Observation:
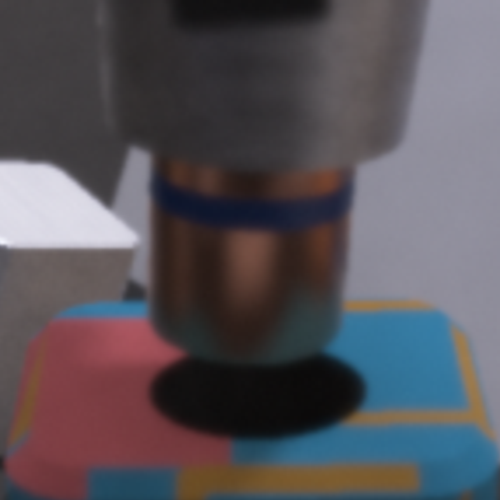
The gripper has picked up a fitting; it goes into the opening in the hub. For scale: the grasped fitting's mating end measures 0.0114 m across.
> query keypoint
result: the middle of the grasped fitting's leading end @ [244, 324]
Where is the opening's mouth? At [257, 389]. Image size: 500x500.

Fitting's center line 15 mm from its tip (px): [258, 68]
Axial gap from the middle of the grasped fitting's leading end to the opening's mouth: 4 mm
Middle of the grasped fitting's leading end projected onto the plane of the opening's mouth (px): [244, 390]

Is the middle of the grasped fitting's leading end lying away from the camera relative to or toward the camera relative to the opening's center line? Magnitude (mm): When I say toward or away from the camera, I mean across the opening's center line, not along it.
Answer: 0 mm

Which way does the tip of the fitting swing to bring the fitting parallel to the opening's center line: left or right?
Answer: Right

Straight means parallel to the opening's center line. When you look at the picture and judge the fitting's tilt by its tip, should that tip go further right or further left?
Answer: The tip should go further right.
